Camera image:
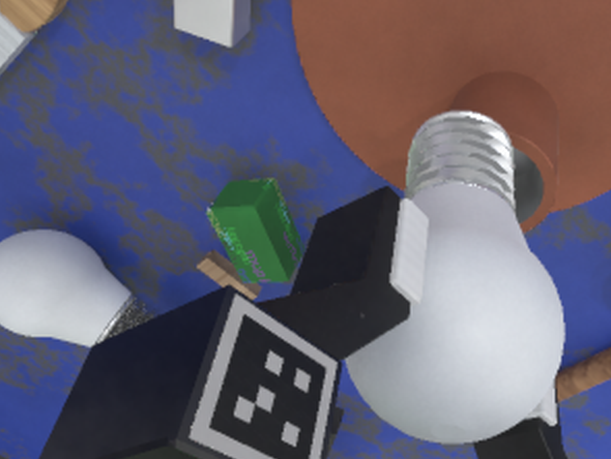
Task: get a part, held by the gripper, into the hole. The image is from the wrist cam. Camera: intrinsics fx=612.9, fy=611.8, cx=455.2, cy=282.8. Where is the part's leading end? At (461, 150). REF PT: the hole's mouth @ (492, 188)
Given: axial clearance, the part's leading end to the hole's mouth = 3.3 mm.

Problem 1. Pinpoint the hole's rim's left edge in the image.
(442, 177)

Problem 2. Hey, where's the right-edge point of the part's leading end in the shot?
(508, 156)

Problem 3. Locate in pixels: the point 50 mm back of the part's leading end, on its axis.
(453, 315)

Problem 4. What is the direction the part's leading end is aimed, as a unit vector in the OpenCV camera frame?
[0.04, -0.79, 0.62]

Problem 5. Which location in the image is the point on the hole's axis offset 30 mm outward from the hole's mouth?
(479, 261)

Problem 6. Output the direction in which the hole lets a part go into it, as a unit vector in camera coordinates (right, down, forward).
[0.14, -0.67, 0.73]

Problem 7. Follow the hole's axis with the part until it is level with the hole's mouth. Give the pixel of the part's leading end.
(463, 144)

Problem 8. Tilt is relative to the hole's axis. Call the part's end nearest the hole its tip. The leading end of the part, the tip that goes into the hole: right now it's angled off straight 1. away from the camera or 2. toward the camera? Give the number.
2

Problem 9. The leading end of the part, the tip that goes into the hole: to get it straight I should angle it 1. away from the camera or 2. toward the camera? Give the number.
1

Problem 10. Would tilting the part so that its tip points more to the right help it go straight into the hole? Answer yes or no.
yes

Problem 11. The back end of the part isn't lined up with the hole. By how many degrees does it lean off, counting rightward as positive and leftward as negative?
+7°

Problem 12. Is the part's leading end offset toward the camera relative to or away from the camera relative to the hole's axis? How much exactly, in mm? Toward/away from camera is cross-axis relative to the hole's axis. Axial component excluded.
toward, 11.2 mm

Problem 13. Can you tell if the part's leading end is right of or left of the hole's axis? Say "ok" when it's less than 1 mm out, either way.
left

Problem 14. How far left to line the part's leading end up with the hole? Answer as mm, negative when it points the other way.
-9.7
